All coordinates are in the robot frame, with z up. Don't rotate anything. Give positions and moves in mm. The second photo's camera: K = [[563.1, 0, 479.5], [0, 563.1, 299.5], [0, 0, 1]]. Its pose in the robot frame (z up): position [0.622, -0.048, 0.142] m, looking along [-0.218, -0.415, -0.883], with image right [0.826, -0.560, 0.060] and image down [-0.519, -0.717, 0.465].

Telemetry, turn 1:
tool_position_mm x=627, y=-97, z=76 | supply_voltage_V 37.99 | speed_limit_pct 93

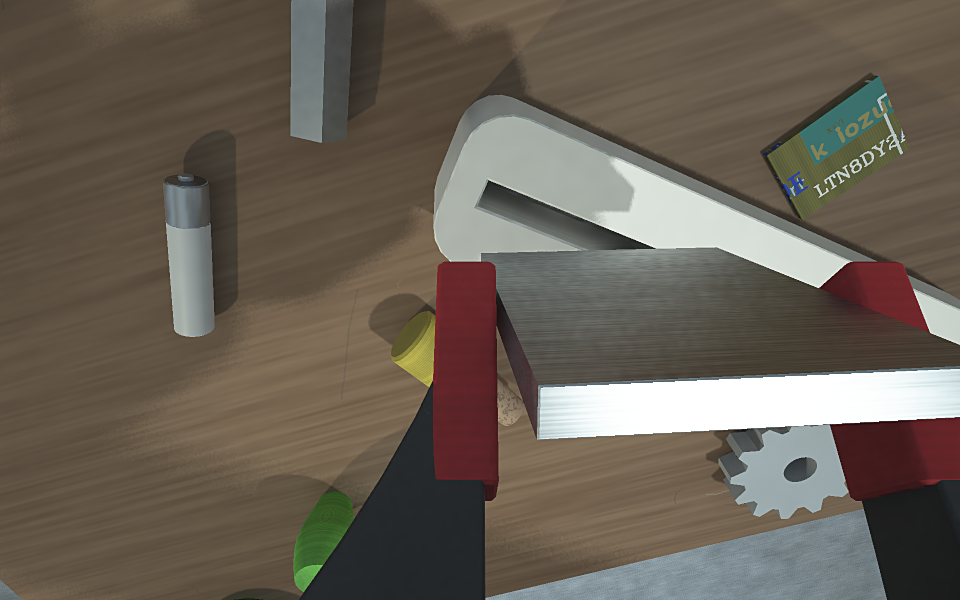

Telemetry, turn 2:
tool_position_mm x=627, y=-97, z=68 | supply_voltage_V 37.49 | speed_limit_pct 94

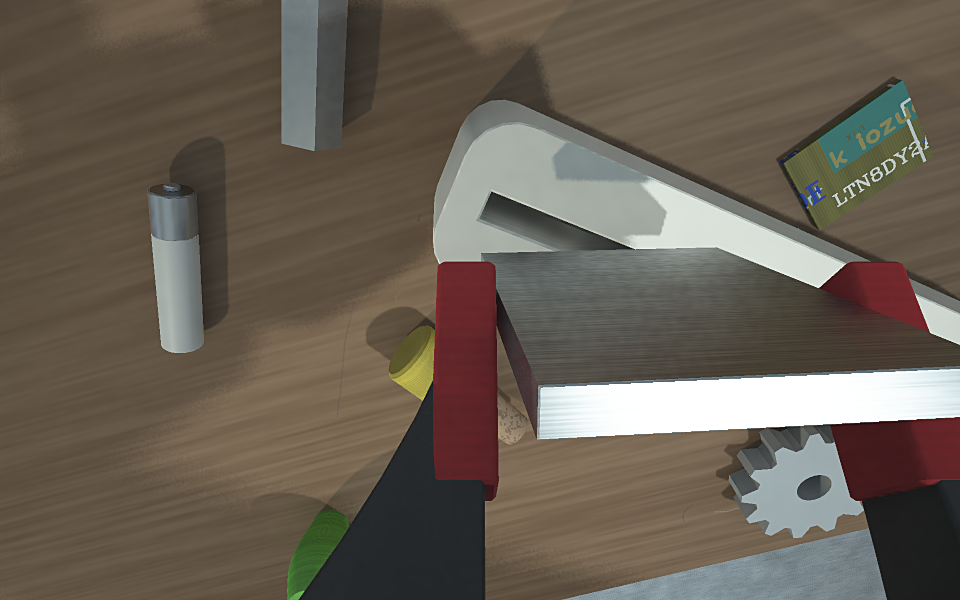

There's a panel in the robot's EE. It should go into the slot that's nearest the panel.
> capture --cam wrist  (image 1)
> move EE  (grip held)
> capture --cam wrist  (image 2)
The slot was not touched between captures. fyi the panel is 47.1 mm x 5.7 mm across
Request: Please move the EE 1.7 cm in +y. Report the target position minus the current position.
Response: x=0, y=17, z=0
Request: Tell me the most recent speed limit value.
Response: 94%
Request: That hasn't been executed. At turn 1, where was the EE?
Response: x=627, y=-97, z=76
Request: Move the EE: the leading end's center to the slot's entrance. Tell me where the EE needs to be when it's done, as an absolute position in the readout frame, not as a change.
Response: x=626, y=-98, z=55
